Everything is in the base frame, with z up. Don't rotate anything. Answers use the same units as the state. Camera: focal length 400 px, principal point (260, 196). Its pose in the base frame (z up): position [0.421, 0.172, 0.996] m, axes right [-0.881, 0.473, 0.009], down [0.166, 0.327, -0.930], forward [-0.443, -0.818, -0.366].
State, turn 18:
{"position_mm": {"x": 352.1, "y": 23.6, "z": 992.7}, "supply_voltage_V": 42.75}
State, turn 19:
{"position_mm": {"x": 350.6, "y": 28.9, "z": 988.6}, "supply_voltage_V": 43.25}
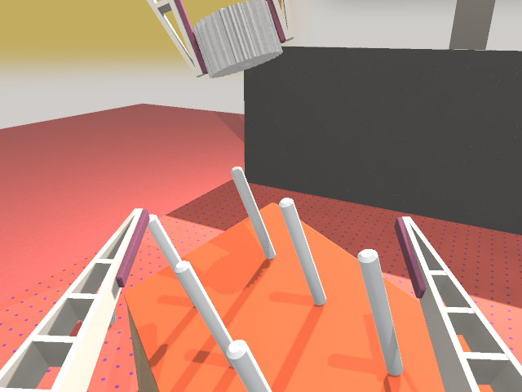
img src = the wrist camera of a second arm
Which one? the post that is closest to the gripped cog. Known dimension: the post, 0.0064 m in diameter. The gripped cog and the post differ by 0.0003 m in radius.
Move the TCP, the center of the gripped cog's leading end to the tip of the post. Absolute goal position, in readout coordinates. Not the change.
{"x": 336.9, "y": 37.9, "z": 934.2}
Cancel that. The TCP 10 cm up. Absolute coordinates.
{"x": 350.6, "y": 28.9, "z": 1088.6}
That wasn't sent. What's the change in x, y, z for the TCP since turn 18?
{"x": -1.5, "y": 5.3, "z": -4.1}
